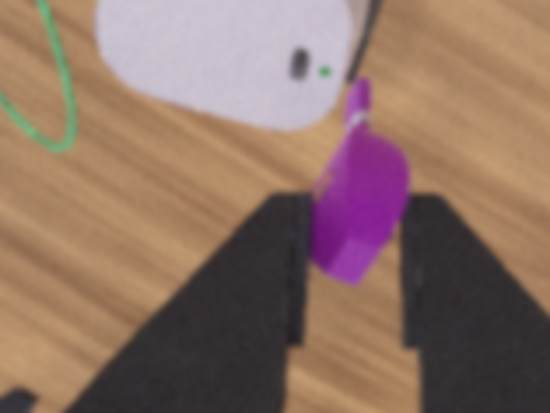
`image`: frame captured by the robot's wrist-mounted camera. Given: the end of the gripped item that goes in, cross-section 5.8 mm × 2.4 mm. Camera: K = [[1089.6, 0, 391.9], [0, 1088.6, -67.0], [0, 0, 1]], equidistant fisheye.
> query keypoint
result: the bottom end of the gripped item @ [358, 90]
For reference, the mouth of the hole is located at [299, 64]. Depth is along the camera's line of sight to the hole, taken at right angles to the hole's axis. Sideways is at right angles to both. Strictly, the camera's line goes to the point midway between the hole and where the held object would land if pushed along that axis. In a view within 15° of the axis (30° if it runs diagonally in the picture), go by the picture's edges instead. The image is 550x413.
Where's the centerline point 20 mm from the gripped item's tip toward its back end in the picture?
[356, 160]

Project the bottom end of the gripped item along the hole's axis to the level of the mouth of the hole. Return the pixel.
[364, 74]

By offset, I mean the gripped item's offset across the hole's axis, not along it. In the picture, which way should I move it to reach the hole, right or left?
left

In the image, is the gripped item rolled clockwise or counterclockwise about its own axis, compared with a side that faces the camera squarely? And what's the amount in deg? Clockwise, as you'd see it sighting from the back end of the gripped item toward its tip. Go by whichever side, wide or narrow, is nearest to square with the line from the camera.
Hard to tell from this view: somewhere between 41° clockwise and 13° clockwise. I'd look again from closer, or from another side.

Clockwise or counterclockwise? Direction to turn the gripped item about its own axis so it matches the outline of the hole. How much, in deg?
Unclear from this view: somewhere between 7° clockwise and 21° counterclockwise. I'd look again from closer, or from another side.

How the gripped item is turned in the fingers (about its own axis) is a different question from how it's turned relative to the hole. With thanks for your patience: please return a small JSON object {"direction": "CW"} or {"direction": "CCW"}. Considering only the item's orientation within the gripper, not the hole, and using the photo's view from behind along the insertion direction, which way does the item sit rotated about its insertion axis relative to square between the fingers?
{"direction": "CW"}

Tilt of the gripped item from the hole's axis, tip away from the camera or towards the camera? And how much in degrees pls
3° away
